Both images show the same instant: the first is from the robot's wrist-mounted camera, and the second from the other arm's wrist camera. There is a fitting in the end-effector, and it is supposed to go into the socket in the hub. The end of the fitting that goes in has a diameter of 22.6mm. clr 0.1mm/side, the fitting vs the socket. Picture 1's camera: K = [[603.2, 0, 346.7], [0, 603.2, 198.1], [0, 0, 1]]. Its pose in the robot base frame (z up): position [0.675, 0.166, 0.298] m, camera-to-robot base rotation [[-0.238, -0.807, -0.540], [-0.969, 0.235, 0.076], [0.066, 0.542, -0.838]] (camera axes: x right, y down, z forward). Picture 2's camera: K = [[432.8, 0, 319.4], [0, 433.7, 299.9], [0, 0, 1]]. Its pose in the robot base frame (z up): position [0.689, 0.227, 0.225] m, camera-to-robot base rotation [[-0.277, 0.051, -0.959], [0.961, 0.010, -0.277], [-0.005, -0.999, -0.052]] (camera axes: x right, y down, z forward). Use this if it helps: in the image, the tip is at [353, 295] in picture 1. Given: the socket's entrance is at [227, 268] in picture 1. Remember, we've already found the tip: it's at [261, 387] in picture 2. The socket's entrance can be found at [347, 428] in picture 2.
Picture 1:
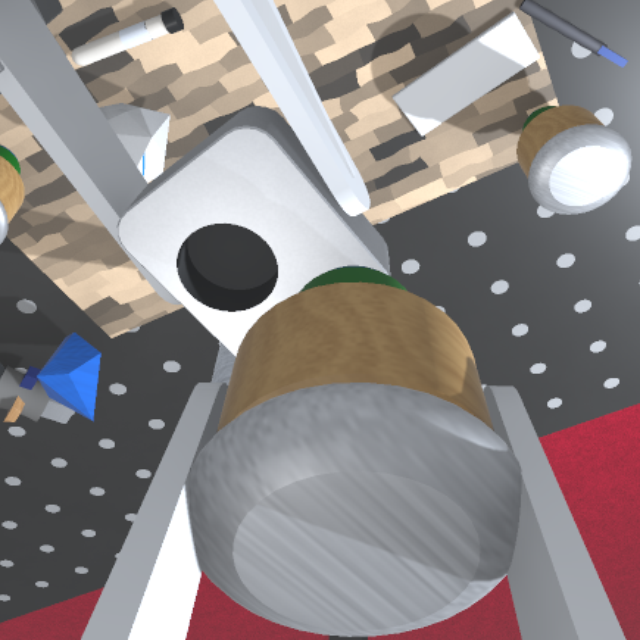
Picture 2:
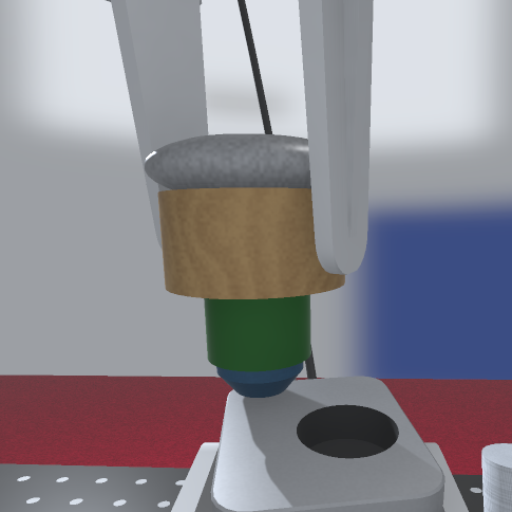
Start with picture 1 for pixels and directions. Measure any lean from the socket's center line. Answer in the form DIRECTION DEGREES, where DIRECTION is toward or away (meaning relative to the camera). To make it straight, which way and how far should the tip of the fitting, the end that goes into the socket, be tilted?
away 1.9
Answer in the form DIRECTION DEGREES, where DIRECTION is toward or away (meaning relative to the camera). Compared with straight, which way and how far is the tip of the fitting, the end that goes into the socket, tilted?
toward 1.9
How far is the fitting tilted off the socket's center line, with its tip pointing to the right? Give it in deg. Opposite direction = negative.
-1.2
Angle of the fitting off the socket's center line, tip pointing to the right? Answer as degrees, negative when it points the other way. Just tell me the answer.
-1.2
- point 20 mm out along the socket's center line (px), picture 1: [207, 321]
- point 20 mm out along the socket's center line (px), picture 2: [347, 343]
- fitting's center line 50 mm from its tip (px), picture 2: [254, 194]
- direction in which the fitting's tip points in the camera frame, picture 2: [0.01, 0.98, 0.19]
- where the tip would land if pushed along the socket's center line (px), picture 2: [261, 392]
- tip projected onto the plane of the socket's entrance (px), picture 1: [353, 291]
